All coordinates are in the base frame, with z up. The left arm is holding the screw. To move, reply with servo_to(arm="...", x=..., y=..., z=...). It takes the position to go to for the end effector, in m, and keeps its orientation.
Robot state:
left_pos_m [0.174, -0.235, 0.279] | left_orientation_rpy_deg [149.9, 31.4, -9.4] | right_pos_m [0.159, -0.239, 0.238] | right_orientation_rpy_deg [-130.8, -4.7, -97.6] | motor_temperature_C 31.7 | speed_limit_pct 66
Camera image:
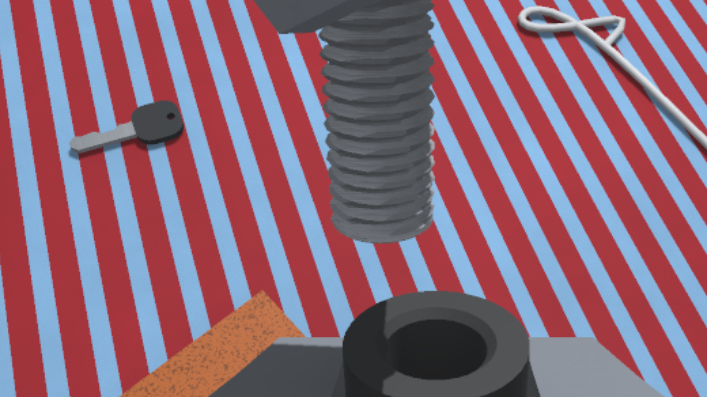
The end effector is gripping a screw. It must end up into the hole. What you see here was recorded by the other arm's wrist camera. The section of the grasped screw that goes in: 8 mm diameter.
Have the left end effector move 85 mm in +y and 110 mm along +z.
servo_to(arm="left", x=0.174, y=-0.150, z=0.389)
